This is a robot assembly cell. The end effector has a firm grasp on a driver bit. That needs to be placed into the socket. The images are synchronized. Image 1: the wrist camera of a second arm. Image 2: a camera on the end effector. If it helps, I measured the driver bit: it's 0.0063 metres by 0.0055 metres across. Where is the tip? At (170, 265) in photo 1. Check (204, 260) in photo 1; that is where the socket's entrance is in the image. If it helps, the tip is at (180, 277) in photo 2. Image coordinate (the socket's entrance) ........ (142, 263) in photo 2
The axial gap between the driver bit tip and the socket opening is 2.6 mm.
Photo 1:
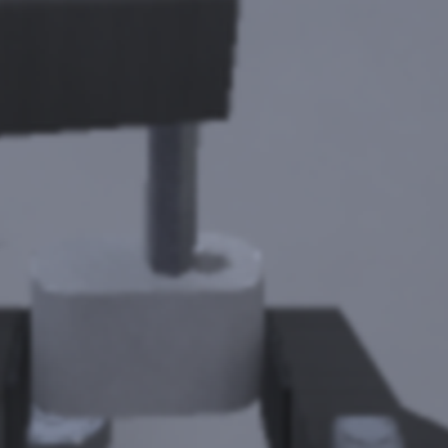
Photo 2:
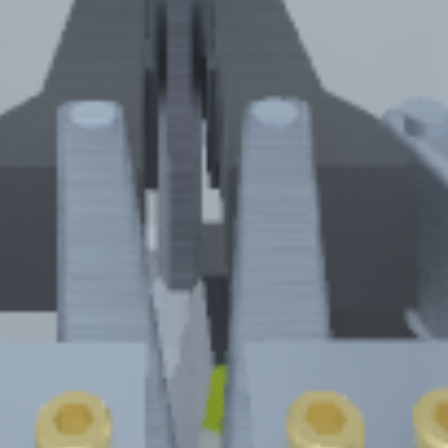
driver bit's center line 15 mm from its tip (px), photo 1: (172, 152)
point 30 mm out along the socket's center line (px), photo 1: (206, 34)
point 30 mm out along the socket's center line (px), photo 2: (116, 59)
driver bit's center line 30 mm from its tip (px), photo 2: (178, 65)
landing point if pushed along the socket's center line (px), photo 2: (182, 295)
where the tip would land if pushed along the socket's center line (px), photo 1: (170, 286)

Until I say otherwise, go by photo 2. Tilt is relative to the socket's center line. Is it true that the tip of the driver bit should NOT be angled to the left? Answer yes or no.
yes

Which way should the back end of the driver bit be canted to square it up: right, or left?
It should be canted left.

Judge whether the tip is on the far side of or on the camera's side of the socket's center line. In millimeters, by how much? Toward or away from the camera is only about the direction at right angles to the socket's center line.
camera's side, 7.0 mm

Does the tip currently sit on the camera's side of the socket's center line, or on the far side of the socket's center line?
camera's side

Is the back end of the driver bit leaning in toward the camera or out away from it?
toward

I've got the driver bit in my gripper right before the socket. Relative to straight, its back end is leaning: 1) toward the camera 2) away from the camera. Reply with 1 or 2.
1

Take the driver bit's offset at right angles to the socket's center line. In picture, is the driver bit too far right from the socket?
Yes

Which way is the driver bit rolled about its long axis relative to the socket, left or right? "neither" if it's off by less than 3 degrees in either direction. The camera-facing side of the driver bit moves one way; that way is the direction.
right

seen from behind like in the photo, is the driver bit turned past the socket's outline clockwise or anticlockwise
anticlockwise

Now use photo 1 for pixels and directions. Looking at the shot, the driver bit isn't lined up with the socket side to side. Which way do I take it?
Right

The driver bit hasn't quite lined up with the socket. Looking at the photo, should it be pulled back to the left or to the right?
It should be pulled back to the right.
